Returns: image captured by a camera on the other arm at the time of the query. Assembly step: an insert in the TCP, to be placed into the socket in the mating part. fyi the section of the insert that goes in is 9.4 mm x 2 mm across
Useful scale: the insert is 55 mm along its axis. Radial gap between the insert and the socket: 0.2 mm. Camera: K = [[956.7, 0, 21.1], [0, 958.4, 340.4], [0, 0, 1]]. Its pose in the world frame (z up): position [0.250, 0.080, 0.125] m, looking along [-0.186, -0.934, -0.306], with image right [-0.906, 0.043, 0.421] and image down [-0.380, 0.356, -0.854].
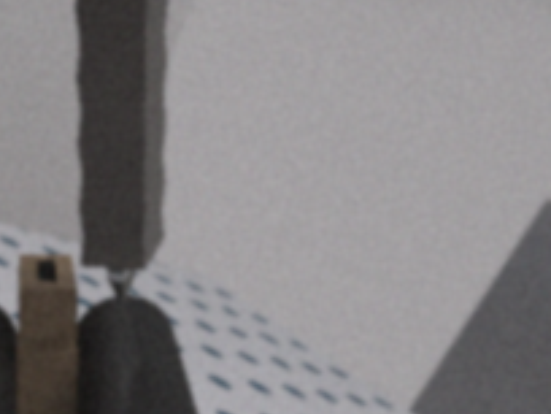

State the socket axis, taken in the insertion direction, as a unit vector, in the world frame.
[-0.42, -0.02, -0.91]
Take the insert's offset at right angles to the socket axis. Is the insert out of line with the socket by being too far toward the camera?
Yes
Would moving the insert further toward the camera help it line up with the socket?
No
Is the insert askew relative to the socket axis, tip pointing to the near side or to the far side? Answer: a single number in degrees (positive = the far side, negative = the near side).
+1
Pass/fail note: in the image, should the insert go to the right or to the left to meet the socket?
To the left
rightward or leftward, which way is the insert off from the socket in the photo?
rightward
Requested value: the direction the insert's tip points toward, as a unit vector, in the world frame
[-0.46, -0.04, -0.89]
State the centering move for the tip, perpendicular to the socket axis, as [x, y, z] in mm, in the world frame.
[7.4, -10.7, -3.2]
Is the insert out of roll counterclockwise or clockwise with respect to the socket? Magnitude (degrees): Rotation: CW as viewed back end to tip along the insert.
Clockwise, 18°
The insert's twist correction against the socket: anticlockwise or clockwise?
The twist correction is anticlockwise.
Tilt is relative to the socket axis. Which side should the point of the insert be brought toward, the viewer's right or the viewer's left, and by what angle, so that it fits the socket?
The viewer's left, 2°
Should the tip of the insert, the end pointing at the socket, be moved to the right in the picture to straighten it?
No
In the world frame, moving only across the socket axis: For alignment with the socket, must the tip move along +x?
Yes
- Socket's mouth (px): (46, 270)
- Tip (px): (123, 295)
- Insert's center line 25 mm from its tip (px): (123, 69)
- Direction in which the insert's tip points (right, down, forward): [0.04, 0.92, 0.39]
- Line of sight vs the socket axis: 72°
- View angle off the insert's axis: 69°
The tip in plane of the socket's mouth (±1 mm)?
Yes
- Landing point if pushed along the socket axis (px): (123, 297)
